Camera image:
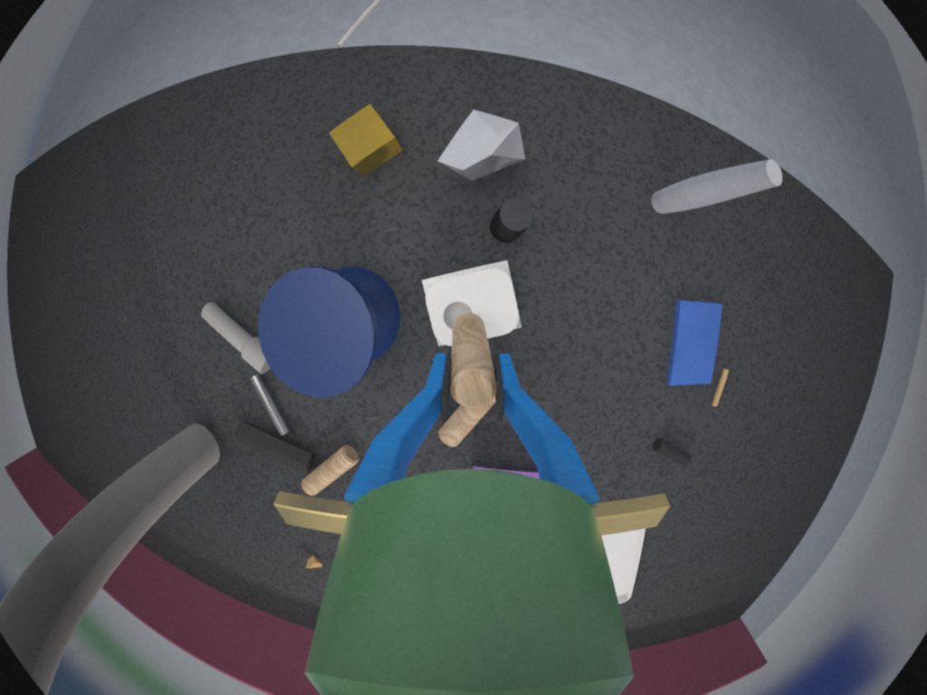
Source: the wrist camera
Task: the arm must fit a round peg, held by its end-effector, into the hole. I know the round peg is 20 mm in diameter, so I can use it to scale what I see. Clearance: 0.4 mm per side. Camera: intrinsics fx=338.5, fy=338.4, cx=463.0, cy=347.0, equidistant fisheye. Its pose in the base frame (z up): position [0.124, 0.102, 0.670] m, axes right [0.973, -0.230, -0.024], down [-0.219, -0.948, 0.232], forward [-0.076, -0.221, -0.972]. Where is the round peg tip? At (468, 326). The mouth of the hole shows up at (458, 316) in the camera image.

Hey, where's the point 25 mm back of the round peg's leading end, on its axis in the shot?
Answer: (470, 343)
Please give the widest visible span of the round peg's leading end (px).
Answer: 26
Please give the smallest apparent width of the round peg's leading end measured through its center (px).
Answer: 24
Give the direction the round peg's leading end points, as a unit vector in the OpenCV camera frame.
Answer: [-0.02, -0.43, 0.90]
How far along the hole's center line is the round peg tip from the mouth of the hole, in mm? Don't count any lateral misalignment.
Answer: Hard to tell when looking along the axis: probably 12 to 37 mm. A look from the side would help.
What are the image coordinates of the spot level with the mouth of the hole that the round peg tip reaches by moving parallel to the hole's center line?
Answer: (468, 320)
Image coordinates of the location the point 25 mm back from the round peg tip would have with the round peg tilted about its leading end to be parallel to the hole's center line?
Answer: (468, 334)
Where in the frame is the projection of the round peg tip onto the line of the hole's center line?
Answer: (456, 322)
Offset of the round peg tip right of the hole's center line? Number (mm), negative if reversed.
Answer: +7.5
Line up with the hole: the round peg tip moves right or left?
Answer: Left
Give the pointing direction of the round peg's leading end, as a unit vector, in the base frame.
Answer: [0.01, 0.21, -0.98]
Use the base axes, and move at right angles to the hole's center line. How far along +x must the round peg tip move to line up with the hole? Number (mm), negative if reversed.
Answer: -6.7
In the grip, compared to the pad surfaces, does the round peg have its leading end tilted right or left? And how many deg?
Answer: 2° left
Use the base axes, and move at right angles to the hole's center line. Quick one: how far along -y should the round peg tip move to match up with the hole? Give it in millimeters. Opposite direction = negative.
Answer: -4.5
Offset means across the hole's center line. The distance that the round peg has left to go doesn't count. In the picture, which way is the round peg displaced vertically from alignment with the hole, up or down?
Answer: Down
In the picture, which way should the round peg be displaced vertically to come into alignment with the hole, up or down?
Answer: Up
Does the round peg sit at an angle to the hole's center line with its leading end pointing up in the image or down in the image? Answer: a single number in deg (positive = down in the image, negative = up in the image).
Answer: -12
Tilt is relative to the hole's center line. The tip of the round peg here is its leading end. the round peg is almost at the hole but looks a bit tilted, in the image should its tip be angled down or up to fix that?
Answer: its tip should be angled down.
